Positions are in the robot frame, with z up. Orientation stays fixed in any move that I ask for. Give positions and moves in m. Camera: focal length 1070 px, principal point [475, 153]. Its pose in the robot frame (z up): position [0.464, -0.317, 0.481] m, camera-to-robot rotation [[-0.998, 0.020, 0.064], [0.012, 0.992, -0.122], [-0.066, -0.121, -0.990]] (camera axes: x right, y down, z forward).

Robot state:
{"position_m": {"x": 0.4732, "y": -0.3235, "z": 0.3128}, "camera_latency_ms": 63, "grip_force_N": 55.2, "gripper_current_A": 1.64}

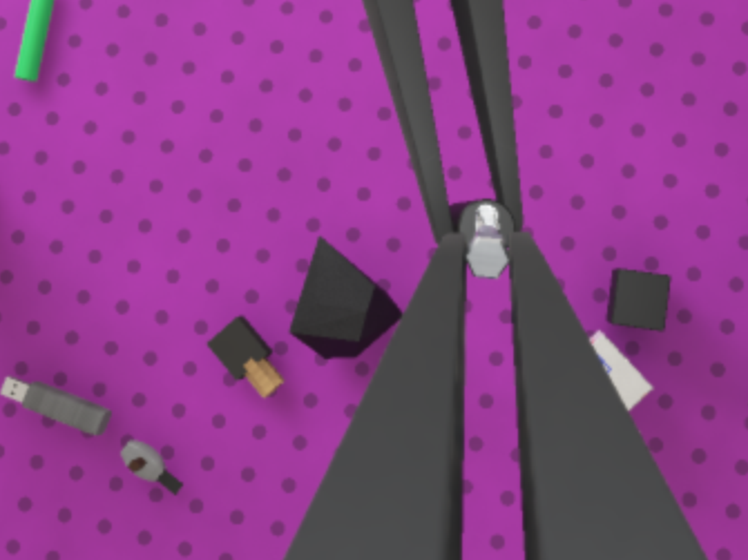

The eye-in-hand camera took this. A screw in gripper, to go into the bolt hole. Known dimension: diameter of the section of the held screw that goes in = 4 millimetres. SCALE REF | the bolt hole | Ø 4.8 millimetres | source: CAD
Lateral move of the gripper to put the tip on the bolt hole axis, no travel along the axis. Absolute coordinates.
{"x": 0.4727, "y": -0.3212, "z": 0.3126}
